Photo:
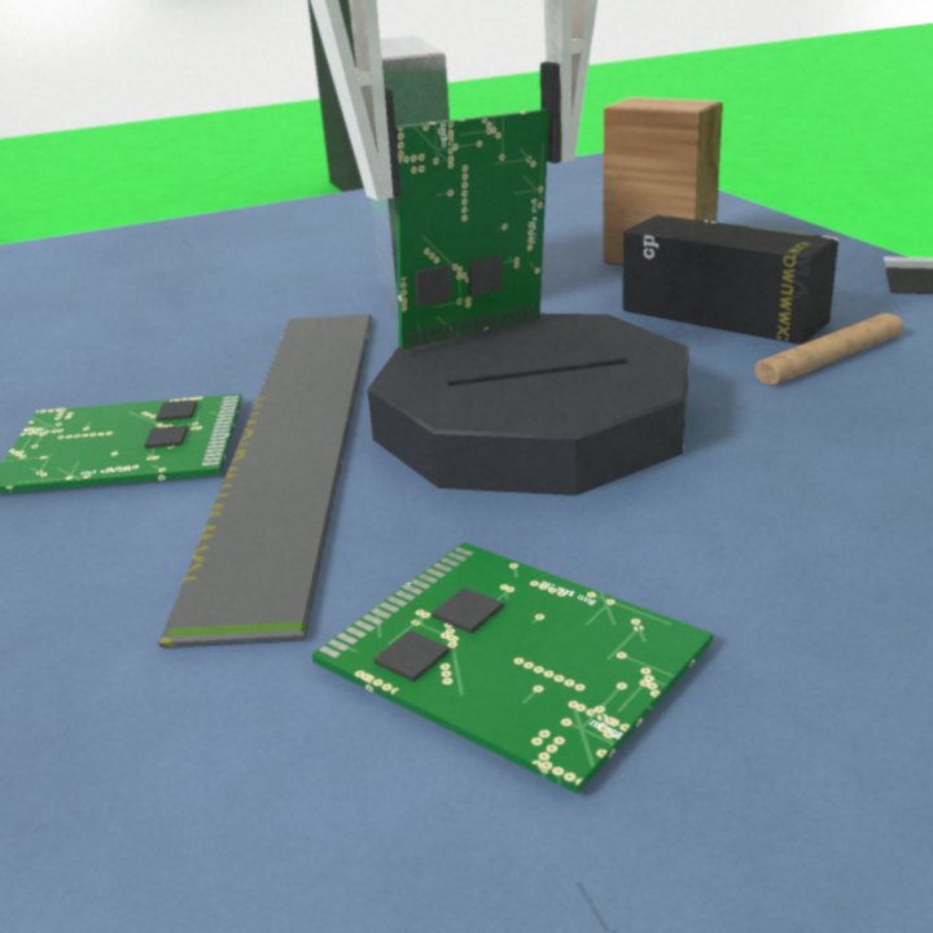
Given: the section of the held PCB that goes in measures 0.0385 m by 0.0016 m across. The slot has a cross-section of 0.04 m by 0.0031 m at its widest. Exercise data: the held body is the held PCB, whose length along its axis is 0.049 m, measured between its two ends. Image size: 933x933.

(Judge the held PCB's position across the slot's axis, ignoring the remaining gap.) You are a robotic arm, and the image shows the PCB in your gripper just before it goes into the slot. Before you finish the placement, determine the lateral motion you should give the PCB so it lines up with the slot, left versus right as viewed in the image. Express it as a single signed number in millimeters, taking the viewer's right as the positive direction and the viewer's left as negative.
+14.8 mm

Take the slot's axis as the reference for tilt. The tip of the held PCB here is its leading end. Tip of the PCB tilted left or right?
Left

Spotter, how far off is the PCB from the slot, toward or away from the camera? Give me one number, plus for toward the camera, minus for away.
-22.7 mm

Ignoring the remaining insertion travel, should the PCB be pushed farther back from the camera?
No.

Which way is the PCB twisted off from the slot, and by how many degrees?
Counterclockwise, 22°

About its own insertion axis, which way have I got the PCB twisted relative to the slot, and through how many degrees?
Counterclockwise, through 22 degrees.

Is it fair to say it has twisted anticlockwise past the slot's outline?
Yes
